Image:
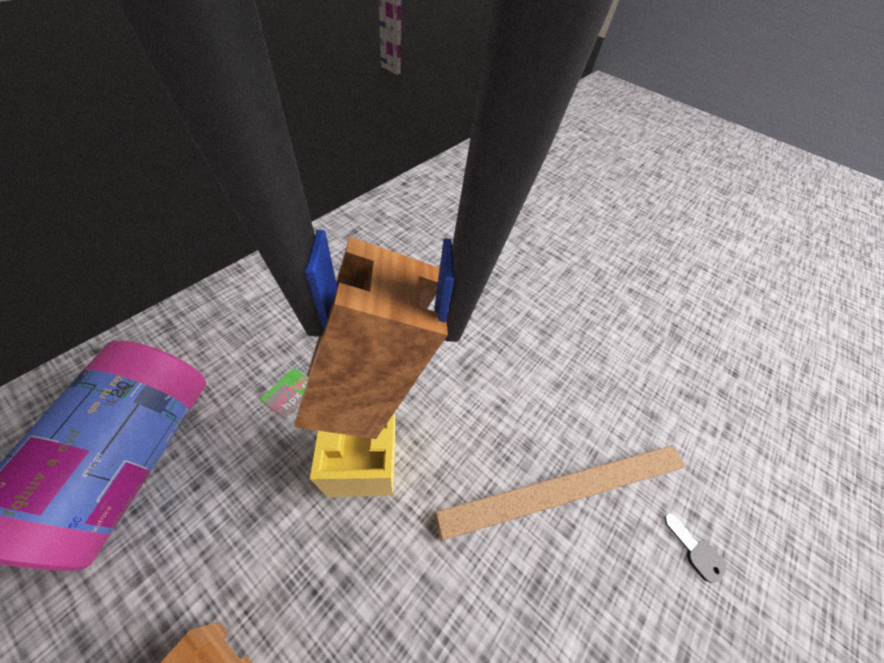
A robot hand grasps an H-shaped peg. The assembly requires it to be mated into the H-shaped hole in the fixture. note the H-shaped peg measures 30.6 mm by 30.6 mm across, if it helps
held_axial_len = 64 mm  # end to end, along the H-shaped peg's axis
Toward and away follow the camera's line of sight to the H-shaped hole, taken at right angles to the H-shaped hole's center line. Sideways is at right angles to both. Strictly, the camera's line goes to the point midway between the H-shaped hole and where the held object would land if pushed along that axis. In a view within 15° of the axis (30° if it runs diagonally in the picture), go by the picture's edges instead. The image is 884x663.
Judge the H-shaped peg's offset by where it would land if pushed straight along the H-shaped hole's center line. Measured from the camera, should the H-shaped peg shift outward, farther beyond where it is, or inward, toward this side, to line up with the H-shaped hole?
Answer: Outward
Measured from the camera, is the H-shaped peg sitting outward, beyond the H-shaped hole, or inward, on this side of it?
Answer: Inward
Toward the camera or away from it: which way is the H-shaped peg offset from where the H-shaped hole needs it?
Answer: Toward
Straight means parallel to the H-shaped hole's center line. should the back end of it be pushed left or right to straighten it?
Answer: left
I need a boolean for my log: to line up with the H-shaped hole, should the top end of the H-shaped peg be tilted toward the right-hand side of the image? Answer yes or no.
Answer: no
